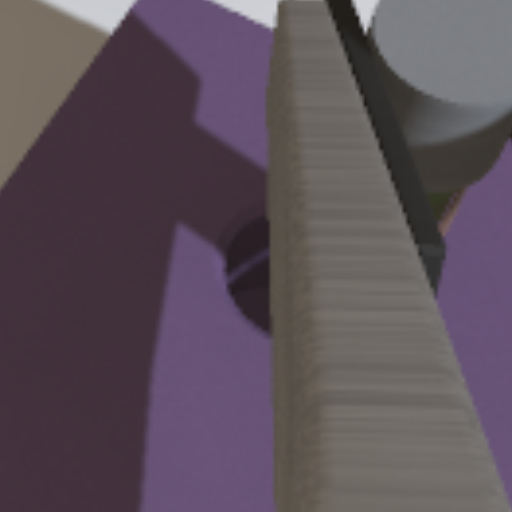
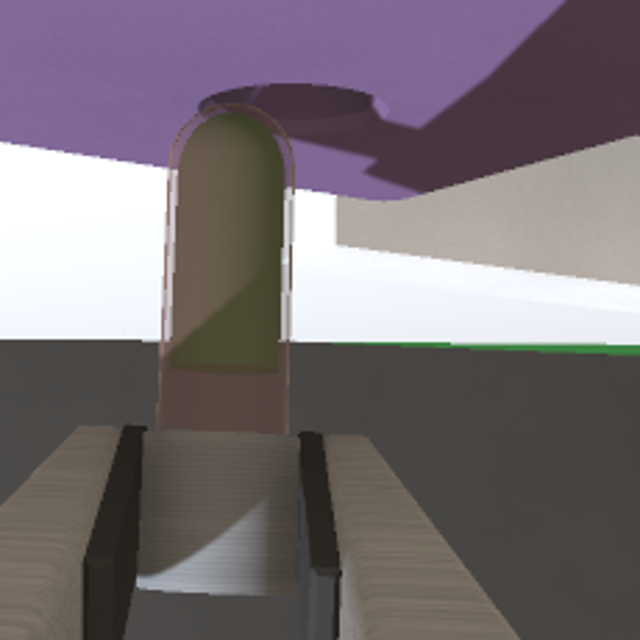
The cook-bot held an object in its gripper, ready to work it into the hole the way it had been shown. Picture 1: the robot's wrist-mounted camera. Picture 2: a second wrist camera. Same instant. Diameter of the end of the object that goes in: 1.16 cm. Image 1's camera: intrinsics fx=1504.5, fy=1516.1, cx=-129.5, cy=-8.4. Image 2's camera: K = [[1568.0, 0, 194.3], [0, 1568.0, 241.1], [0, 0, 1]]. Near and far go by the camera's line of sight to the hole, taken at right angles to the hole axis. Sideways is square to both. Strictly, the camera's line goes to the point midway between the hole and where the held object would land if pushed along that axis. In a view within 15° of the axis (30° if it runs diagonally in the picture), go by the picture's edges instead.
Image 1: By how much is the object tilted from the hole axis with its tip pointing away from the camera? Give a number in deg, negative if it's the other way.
-1

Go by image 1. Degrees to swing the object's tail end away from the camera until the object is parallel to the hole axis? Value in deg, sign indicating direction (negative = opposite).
-1

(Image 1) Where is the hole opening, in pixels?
[298, 270]

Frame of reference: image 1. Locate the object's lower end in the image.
[353, 285]

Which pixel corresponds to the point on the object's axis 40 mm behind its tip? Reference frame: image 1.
[448, 60]

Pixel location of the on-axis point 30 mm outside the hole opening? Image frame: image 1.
[350, 112]

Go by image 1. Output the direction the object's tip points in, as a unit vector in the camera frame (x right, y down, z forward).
[0.05, 0.62, 0.78]

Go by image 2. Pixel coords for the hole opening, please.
[293, 110]

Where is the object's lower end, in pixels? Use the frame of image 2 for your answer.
[233, 106]

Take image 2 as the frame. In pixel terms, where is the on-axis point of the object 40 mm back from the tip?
[217, 548]

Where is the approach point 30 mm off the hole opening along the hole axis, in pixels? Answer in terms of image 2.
[288, 434]

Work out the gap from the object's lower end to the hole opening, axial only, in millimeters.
0.2 mm

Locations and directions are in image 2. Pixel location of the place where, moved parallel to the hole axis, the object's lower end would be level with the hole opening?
[233, 104]

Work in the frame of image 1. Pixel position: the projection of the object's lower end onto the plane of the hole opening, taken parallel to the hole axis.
[353, 285]

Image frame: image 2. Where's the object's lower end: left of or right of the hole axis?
left

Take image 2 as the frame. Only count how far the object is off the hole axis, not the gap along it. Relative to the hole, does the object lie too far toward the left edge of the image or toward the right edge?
It lies too far toward the left edge.
